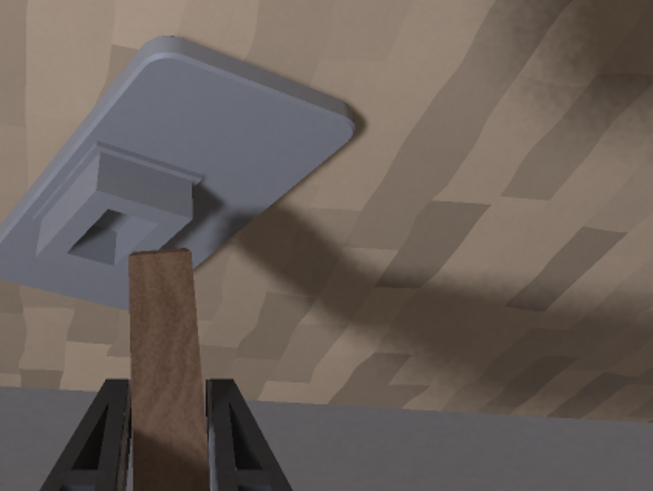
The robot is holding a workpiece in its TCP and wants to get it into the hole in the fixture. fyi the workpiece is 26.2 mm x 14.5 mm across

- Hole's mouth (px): (111, 238)
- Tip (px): (160, 268)
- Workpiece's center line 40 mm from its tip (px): (170, 479)
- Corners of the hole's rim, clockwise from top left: (108, 208), (158, 223), (114, 266), (66, 253)
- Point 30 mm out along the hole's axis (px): (100, 364)
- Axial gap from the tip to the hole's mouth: 13.6 mm
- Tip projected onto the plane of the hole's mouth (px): (161, 214)
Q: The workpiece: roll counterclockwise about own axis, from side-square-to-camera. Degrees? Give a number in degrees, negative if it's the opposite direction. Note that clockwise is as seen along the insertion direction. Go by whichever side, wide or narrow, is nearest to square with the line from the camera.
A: -1
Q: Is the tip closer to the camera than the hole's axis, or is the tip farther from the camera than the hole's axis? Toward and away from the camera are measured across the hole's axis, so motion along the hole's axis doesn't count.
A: Closer
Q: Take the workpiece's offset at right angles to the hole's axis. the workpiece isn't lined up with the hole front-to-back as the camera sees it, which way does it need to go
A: back, away from the camera
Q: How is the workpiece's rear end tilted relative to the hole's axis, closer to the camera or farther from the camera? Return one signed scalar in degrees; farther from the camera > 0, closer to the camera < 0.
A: 6
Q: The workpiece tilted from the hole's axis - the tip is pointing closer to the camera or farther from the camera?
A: Closer
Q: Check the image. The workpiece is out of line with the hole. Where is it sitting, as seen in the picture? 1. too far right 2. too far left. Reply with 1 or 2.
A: 1
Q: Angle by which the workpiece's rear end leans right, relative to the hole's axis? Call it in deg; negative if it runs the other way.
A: 5
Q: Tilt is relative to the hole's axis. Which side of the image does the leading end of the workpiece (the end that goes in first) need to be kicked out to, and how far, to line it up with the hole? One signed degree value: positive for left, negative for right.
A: -5°
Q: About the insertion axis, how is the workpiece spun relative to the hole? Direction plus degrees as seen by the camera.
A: CCW 29°
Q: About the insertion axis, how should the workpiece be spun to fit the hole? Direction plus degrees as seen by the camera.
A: CW 29°
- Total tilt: 8 deg
